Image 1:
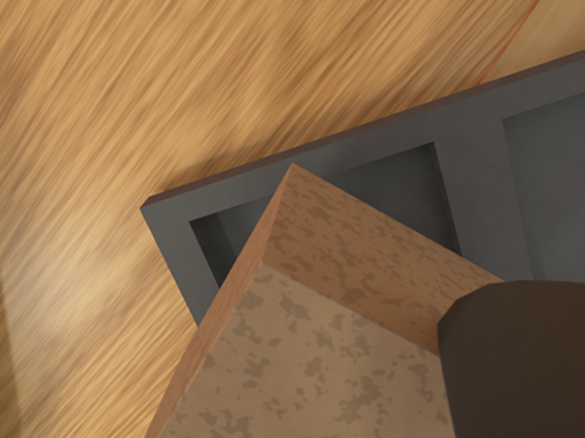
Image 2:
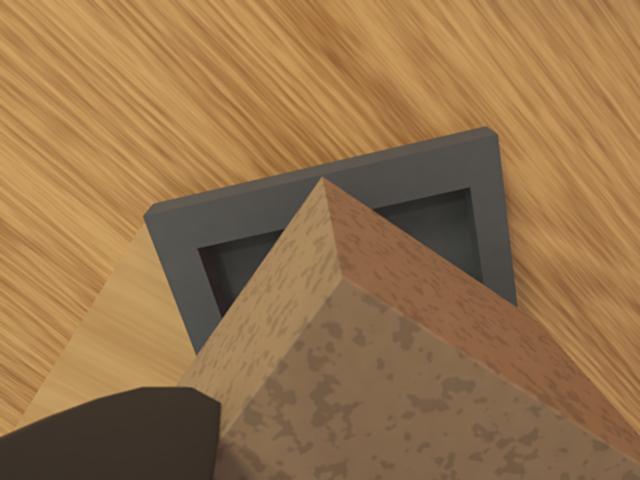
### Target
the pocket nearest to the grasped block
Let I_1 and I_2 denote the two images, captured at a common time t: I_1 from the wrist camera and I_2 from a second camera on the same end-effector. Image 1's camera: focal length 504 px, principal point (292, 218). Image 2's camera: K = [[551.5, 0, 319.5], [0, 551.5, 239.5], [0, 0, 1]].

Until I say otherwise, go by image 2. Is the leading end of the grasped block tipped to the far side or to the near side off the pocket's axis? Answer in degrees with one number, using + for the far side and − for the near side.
3.1

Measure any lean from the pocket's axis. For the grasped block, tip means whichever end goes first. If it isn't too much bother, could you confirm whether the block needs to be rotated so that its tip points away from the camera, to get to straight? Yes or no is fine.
No

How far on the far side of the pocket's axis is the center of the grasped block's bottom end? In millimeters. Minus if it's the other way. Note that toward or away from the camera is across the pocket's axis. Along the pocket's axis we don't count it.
-2.7

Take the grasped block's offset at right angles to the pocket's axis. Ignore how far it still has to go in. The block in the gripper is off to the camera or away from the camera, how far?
To the camera, 2.7 mm.

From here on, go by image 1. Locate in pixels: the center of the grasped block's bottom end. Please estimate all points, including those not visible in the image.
(339, 322)

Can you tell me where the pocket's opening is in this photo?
(344, 289)

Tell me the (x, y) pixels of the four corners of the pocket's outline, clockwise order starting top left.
(188, 221), (433, 141), (486, 351), (273, 407)

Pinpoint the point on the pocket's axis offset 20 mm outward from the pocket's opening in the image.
(352, 333)

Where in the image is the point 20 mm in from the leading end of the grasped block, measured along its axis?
(340, 374)

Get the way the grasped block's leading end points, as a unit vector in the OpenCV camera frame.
[0.08, -0.35, 0.93]

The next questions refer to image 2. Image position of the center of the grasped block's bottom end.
(355, 355)

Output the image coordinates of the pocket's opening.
(359, 335)

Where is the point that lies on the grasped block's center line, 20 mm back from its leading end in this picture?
(365, 410)

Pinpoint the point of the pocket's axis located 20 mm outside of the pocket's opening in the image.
(366, 385)

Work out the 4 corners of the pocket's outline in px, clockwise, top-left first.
(197, 248), (470, 187), (501, 410), (269, 454)

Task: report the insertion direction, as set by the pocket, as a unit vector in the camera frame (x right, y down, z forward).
[-0.01, -0.38, 0.92]

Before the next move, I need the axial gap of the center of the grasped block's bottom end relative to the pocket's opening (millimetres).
12.3

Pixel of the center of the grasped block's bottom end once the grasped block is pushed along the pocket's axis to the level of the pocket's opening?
(351, 326)

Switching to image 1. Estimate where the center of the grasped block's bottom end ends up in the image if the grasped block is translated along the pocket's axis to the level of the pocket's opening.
(335, 296)
